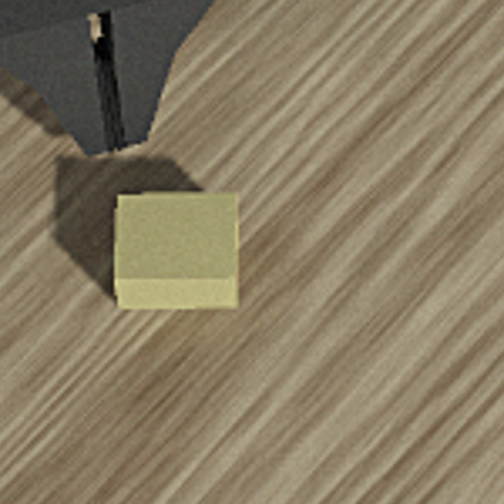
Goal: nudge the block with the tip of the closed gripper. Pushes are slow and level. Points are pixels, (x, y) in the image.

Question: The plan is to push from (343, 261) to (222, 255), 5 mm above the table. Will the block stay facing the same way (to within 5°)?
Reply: Yes.

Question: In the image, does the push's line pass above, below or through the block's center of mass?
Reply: Through it

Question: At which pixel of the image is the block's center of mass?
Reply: (177, 251)

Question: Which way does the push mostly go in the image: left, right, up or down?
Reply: left
